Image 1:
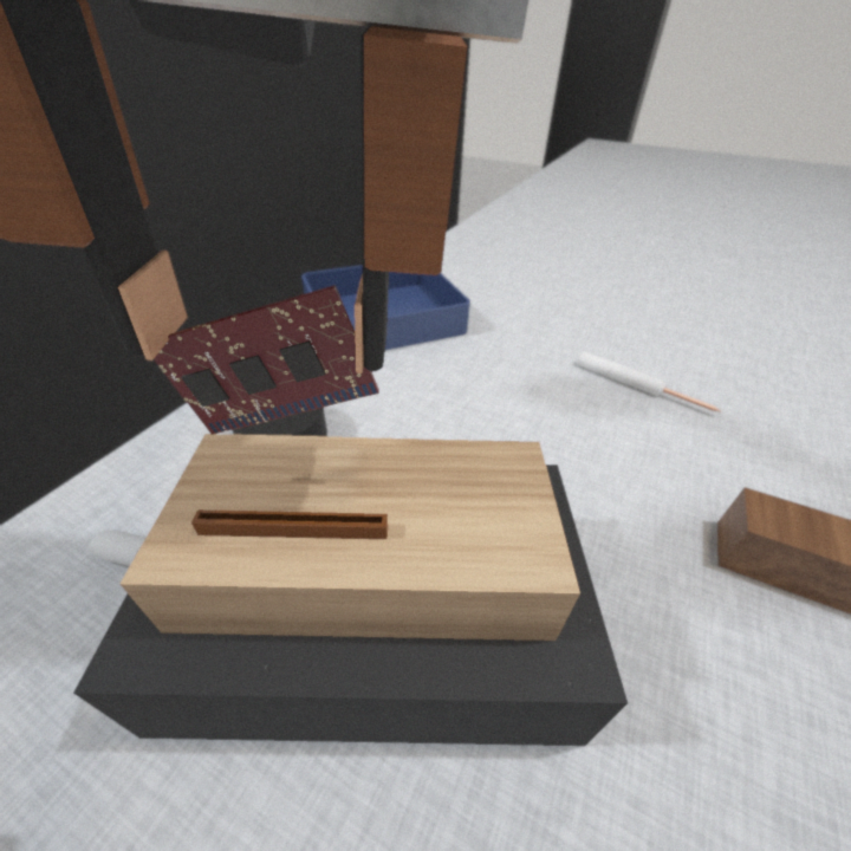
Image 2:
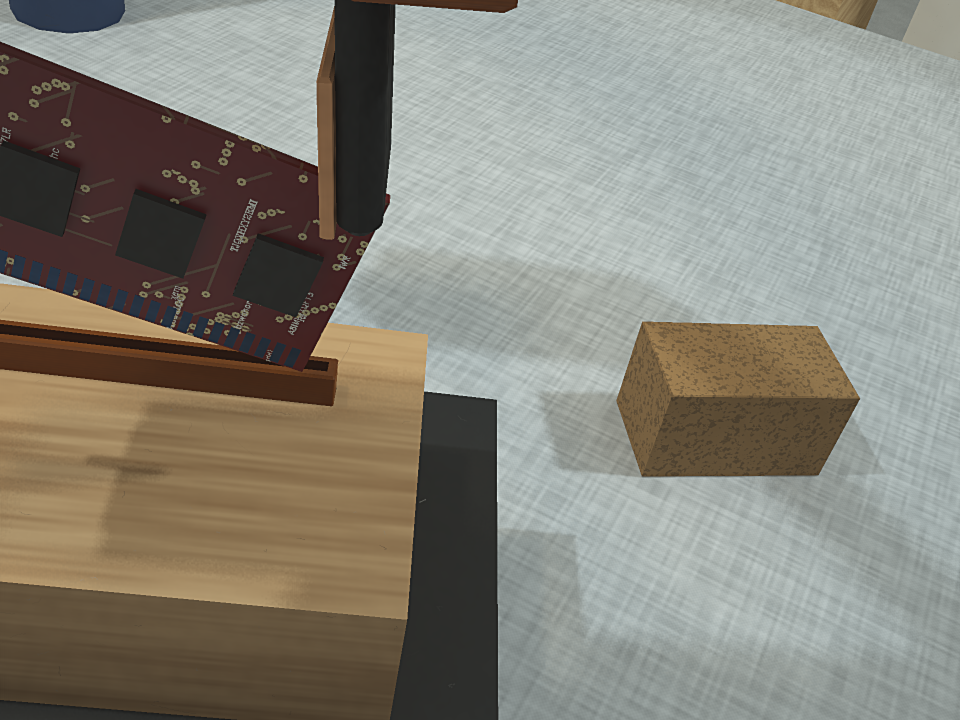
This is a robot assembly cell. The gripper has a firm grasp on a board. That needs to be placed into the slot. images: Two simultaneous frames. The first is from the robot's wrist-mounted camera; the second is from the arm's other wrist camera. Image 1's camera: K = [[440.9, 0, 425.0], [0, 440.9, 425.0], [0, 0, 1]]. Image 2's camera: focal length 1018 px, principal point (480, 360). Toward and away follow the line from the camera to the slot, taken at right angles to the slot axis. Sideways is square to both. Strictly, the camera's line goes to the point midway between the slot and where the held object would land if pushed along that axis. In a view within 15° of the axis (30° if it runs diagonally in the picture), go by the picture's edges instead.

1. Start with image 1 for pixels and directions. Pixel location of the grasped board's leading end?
(293, 413)
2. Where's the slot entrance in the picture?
(290, 517)
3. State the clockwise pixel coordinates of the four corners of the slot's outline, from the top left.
(200, 512), (382, 516), (381, 522), (197, 518)
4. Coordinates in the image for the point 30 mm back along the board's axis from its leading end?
(236, 316)
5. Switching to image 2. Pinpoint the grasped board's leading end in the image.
(105, 304)
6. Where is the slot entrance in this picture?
(157, 346)
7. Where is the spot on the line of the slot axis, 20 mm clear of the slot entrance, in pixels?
(149, 238)
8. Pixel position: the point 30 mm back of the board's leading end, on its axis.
(163, 112)
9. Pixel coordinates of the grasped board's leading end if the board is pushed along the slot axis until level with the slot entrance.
(120, 433)
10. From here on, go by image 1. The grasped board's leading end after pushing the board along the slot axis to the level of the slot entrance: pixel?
(306, 469)
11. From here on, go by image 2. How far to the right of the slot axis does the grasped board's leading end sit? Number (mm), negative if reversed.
-6.2
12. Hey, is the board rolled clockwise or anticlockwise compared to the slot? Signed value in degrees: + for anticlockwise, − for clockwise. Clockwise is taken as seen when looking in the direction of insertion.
1.2
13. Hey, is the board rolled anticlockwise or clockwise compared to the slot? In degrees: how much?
anticlockwise, 1.2 degrees
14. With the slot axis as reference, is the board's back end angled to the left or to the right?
right
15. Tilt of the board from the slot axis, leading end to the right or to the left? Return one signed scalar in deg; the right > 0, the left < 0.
-15.6
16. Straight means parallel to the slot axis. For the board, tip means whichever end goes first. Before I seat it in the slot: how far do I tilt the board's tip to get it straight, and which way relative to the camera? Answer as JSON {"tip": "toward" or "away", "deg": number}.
{"tip": "toward", "deg": 8.7}
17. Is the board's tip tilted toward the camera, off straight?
No.
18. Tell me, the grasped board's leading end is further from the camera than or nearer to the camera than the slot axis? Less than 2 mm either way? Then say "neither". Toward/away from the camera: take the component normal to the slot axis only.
nearer
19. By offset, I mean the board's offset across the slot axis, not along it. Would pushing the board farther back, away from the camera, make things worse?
No
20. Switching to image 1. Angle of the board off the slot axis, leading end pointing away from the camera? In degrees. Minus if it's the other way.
-10.1
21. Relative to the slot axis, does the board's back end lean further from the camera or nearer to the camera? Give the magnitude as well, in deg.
further, 10.1 degrees
